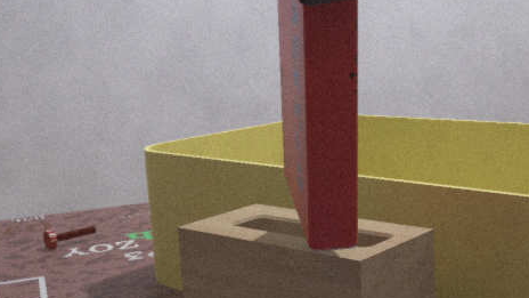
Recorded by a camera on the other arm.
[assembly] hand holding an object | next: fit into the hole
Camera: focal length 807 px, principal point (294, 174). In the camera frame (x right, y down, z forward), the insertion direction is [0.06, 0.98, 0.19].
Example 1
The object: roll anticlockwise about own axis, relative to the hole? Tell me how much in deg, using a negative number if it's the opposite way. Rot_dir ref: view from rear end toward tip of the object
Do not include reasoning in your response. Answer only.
-42
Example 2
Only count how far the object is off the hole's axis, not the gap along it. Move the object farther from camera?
Yes
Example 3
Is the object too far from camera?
No
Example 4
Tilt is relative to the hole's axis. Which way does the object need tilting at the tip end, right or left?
Right
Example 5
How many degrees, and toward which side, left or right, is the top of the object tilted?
2 degrees, right
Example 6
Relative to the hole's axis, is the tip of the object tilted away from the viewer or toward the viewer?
away
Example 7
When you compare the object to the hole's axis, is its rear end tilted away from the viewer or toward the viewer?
toward
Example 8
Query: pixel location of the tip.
(317, 208)
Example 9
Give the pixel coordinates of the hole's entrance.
(307, 229)
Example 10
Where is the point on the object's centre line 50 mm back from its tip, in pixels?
(314, 54)
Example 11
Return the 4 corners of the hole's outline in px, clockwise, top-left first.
(229, 224), (259, 214), (394, 235), (365, 247)
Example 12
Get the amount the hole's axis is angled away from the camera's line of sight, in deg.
75°
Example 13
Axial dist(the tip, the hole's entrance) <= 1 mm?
no
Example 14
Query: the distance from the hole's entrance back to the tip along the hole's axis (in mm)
11 mm
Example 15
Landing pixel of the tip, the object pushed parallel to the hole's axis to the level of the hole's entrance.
(319, 242)
